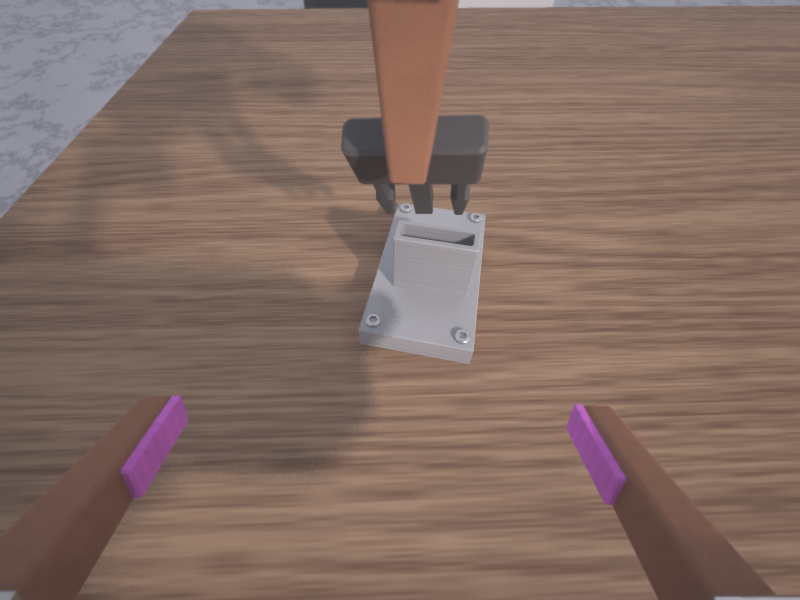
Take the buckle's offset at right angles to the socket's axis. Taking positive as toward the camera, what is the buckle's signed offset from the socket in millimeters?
+9.8 mm

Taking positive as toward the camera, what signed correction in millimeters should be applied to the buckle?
-9.8 mm

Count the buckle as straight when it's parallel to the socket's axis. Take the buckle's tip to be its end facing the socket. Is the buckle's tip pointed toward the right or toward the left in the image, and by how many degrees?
Toward the right, 4°

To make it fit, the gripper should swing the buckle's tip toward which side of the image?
Left

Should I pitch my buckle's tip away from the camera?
No.

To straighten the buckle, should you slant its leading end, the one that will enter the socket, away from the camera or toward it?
toward

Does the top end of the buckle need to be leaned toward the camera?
No

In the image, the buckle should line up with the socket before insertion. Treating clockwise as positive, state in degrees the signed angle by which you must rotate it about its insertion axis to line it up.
+7°

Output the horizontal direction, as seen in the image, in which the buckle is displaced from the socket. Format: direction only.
left
